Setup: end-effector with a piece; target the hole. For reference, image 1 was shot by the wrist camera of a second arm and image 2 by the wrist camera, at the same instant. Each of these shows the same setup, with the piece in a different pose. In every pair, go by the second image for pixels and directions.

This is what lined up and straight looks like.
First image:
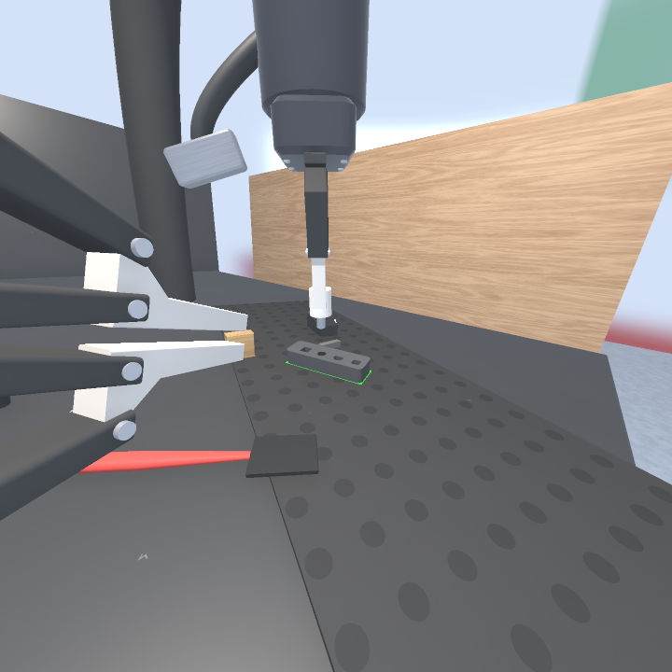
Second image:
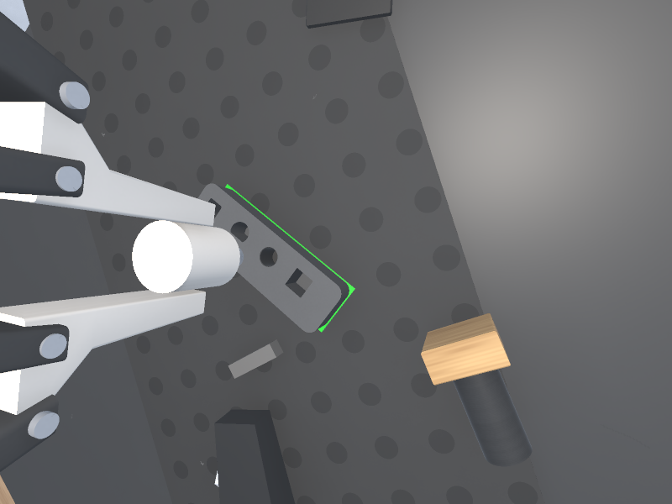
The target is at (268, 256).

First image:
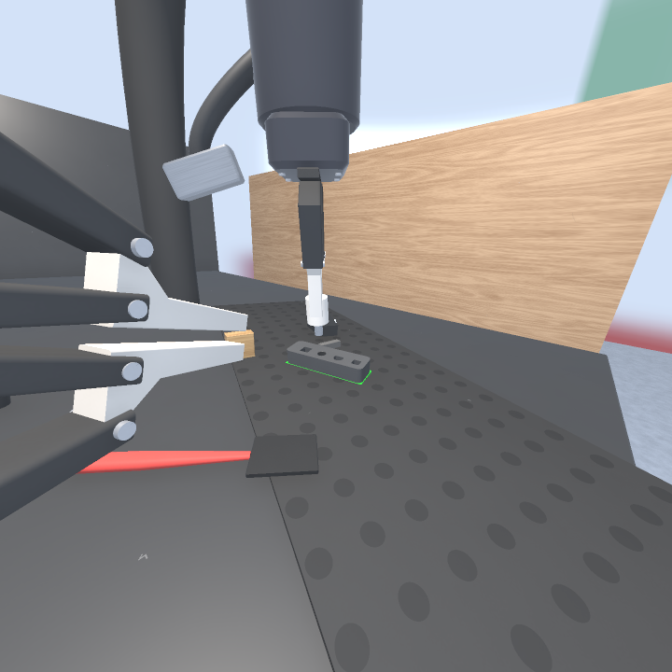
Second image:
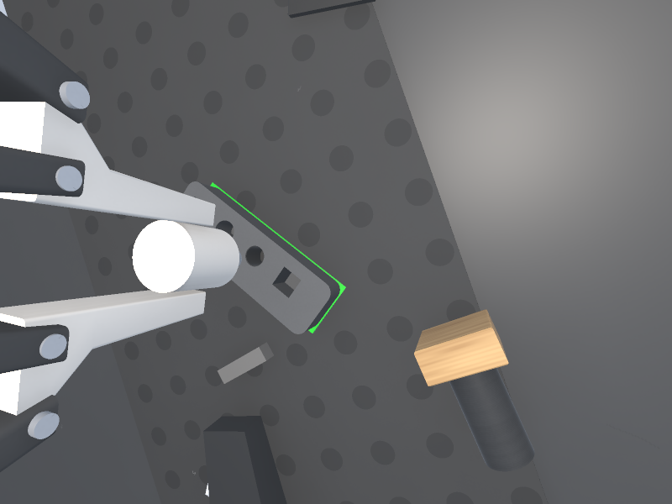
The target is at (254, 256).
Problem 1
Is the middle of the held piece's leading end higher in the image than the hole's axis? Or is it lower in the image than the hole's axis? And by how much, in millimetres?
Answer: lower, 1.1 mm
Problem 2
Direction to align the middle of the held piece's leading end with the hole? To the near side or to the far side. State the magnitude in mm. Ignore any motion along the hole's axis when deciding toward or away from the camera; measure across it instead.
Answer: far side, 2.2 mm
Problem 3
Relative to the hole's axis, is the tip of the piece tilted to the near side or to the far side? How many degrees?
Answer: far side, 2°

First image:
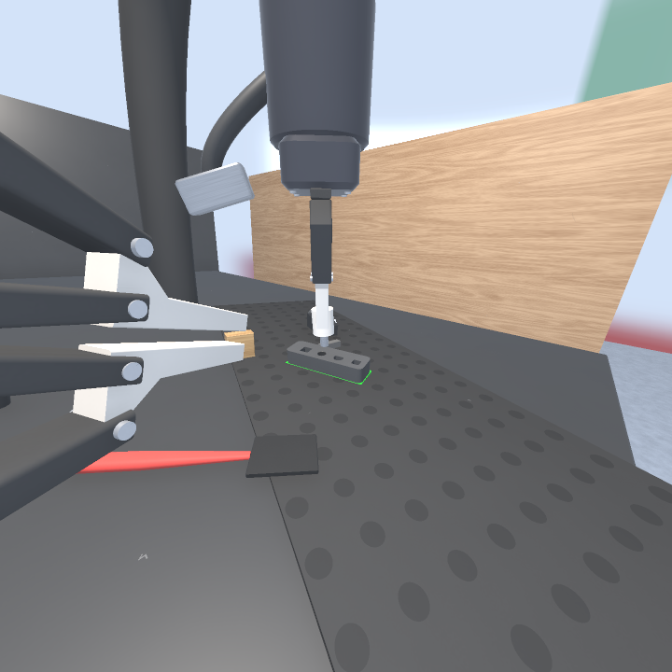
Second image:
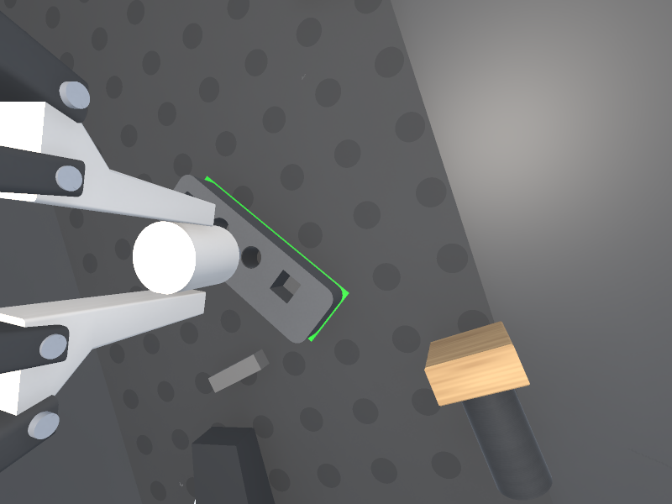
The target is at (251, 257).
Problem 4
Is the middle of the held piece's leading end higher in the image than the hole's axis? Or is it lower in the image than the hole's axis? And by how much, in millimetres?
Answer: higher, 1.4 mm
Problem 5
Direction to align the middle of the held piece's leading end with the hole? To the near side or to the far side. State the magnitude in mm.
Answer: near side, 2.9 mm
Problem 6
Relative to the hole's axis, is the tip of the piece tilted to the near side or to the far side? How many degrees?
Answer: far side, 2°

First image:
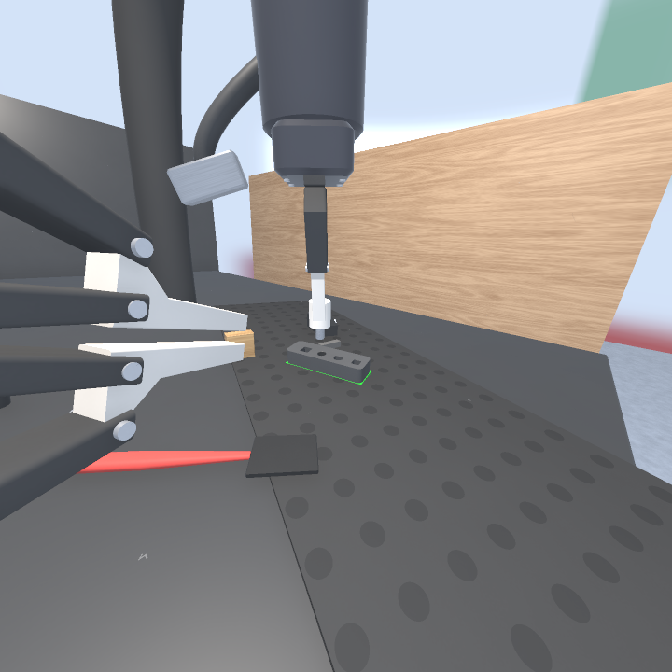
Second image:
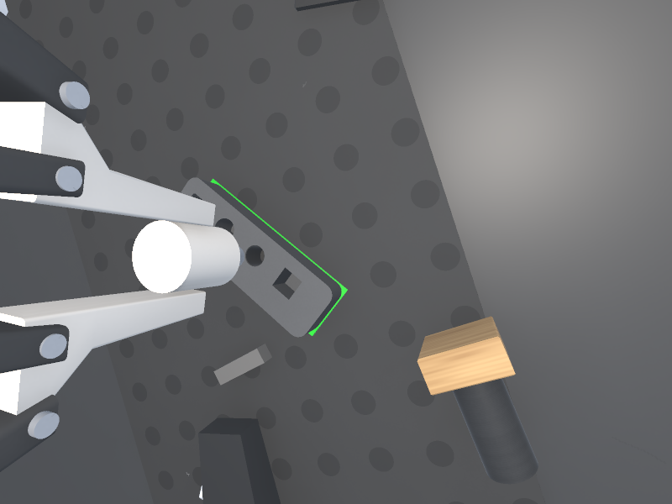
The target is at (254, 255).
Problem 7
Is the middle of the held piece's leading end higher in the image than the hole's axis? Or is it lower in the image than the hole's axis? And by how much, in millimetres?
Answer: lower, 0.3 mm
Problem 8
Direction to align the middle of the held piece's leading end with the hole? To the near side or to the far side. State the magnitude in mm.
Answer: far side, 1.3 mm
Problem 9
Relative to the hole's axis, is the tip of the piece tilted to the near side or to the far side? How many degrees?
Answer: near side, 1°

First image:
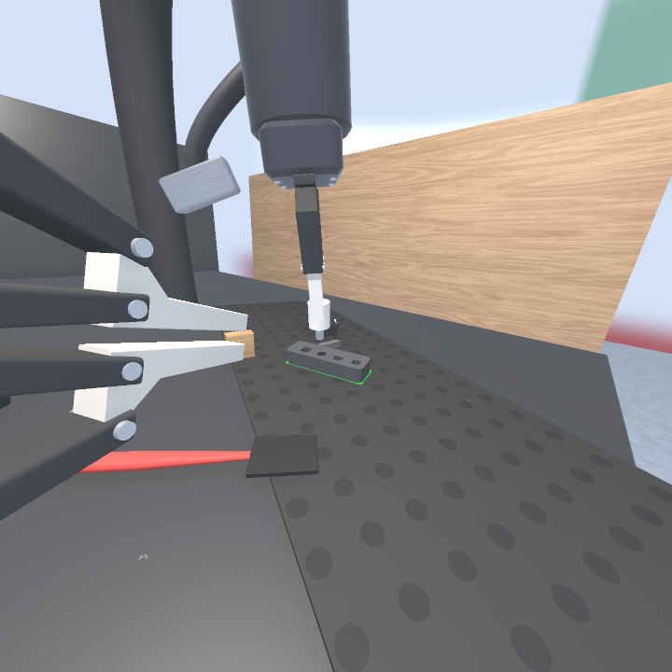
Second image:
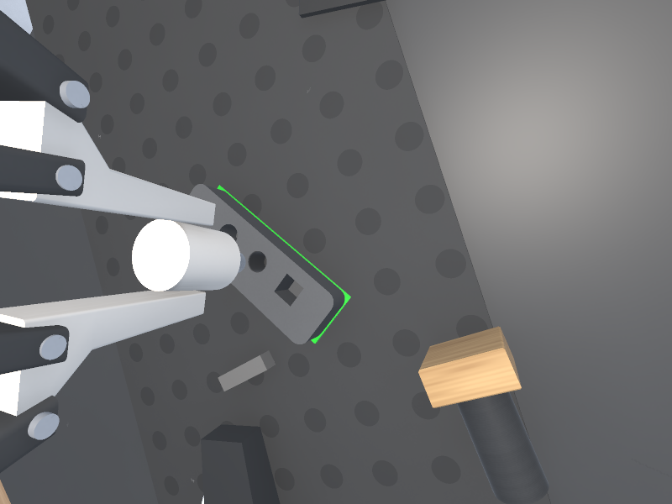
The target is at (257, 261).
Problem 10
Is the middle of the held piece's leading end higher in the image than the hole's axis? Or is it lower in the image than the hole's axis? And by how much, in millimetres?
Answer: lower, 0.4 mm
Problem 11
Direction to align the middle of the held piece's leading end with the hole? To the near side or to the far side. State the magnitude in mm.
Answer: far side, 1.5 mm
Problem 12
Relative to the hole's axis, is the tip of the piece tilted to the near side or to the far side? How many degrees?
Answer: 0°

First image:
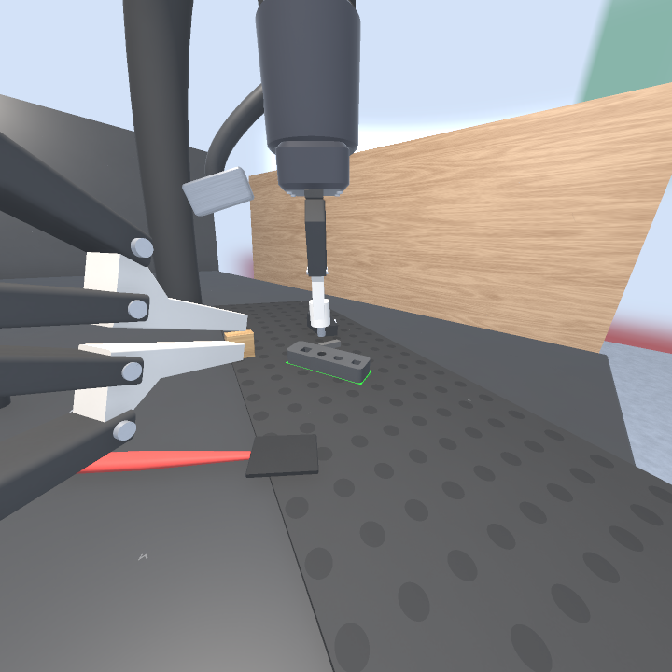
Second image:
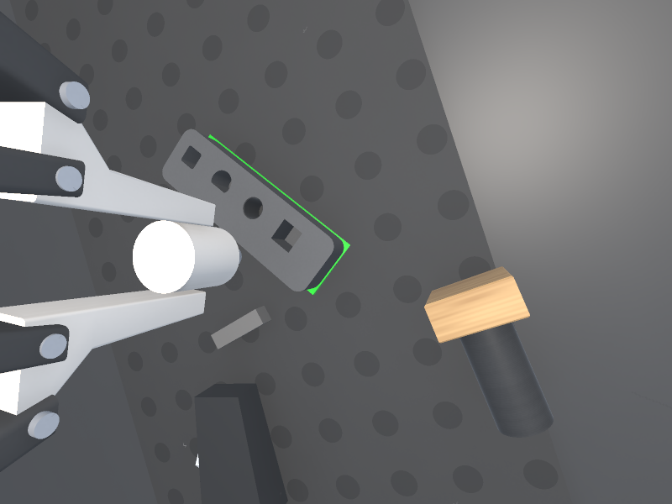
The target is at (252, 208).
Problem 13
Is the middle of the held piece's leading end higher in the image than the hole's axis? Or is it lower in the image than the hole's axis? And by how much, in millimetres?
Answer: lower, 20.5 mm
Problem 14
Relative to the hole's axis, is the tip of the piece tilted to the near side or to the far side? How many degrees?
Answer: far side, 2°
